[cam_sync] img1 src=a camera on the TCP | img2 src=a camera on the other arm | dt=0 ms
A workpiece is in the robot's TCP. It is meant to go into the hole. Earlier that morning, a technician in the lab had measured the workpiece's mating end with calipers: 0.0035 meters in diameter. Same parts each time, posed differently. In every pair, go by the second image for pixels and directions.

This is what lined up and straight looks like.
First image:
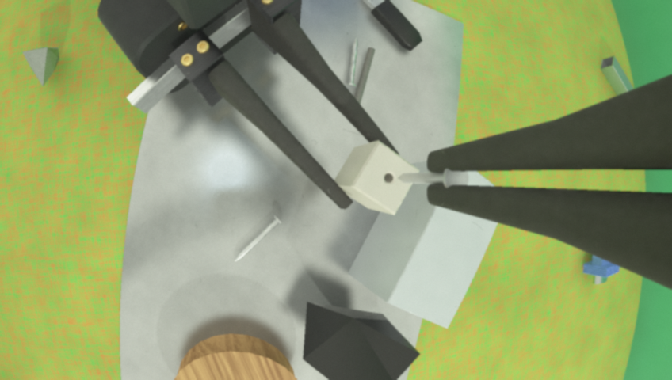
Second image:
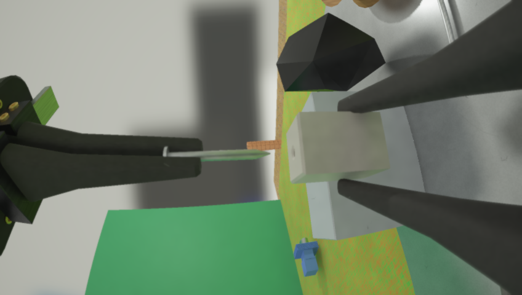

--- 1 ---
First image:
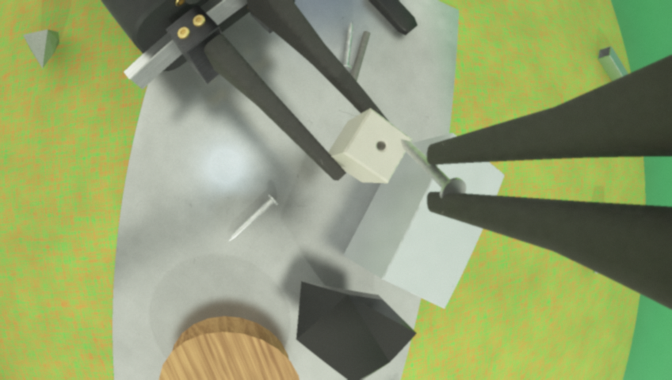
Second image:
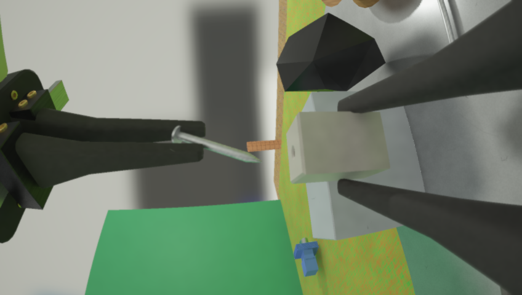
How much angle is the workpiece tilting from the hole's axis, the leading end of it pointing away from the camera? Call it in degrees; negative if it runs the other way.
-21
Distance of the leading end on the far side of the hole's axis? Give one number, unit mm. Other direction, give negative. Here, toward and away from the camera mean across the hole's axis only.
1
